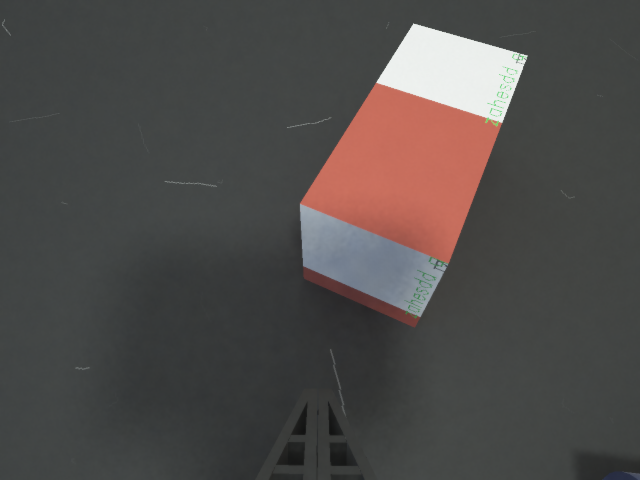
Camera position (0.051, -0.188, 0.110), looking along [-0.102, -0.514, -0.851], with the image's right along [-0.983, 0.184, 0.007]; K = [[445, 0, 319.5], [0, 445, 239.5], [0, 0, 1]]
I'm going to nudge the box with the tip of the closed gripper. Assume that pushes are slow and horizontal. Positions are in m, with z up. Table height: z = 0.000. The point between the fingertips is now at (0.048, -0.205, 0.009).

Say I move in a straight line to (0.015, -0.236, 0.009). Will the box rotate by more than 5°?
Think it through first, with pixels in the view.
The push goes from (317, 415) to (421, 267).
In the view, it goes mostly up.
The center of mass is at (414, 168). Projected to the push's height, it's at (408, 188).
The push's line passes right of the center of mass.
Pushing up, right of the center of mass, turns it counterclockwise.
Answer: Yes.

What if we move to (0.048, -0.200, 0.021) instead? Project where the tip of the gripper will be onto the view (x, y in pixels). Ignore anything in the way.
(322, 431)
